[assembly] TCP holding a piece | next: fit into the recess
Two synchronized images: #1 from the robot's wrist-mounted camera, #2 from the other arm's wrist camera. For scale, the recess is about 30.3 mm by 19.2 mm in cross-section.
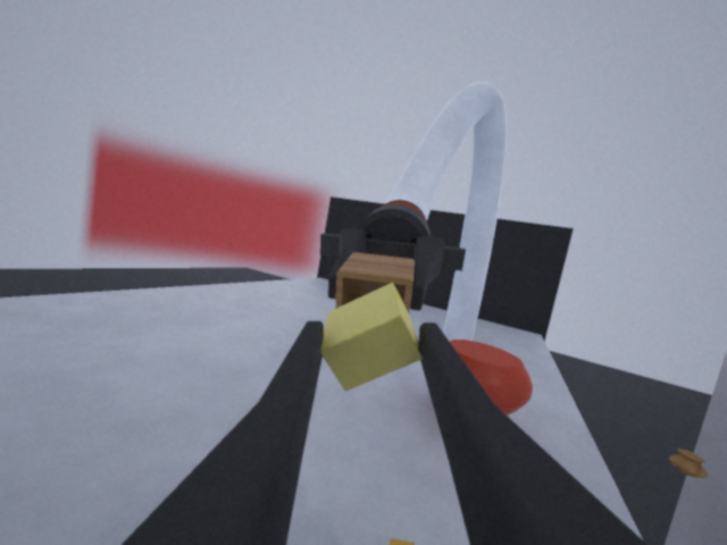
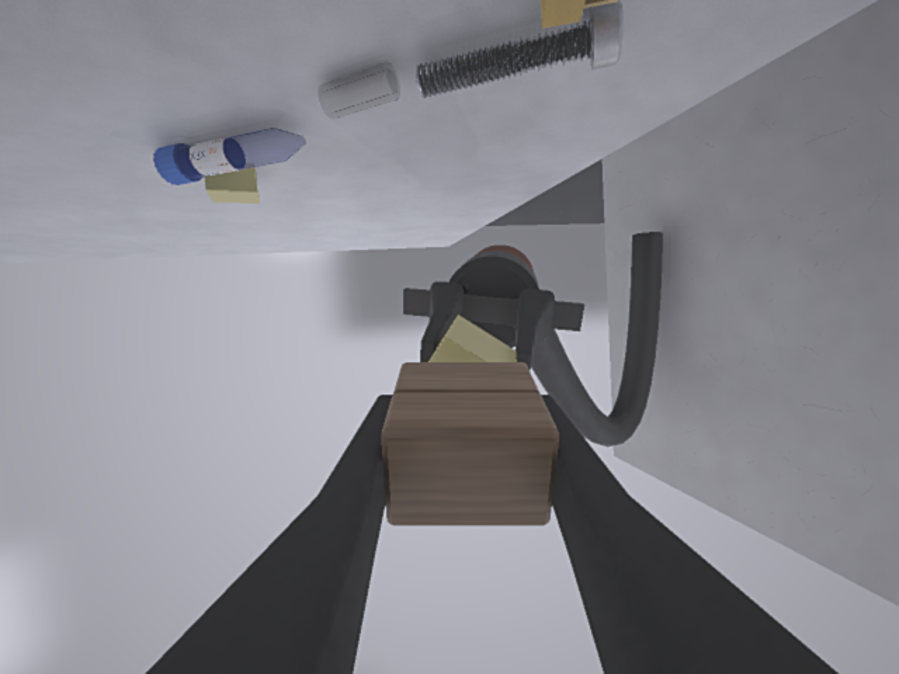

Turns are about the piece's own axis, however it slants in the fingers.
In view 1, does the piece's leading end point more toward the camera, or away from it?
away
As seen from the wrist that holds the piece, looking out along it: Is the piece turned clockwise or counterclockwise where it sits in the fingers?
counterclockwise
